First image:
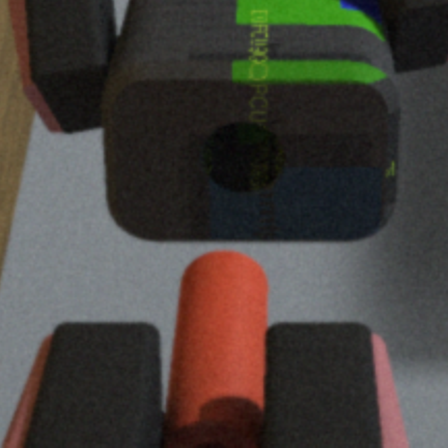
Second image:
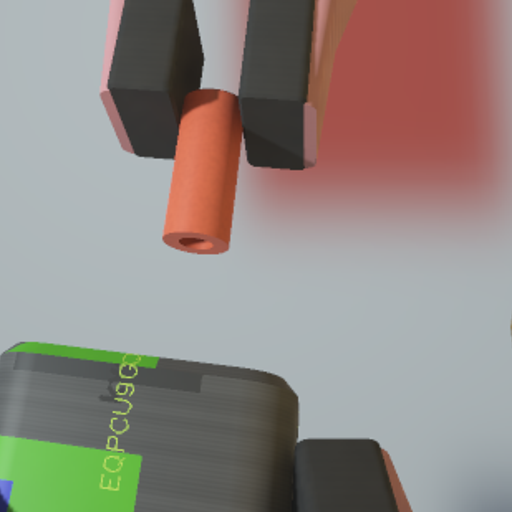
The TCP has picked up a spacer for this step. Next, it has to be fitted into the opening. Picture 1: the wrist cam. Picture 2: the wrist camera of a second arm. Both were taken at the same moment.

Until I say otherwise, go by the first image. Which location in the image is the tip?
[224, 286]
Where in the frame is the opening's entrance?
[242, 159]
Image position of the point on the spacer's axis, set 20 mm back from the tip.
[213, 432]
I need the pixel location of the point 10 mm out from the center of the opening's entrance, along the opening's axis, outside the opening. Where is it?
[239, 209]
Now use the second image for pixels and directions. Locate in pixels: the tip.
[195, 243]
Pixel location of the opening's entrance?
[162, 375]
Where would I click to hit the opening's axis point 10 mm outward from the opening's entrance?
[173, 300]
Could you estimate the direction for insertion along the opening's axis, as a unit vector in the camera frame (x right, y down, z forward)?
[-0.14, 0.85, -0.51]
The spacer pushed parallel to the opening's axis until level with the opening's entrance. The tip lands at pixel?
[176, 381]
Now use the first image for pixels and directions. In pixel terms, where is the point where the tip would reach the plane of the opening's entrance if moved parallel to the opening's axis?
[231, 180]
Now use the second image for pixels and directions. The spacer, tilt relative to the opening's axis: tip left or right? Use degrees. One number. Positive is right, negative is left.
0
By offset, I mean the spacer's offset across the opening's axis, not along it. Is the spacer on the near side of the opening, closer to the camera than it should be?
No
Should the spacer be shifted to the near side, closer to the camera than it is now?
Yes
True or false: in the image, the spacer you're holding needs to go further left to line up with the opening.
True
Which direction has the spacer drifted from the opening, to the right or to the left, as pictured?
It has drifted to the right.
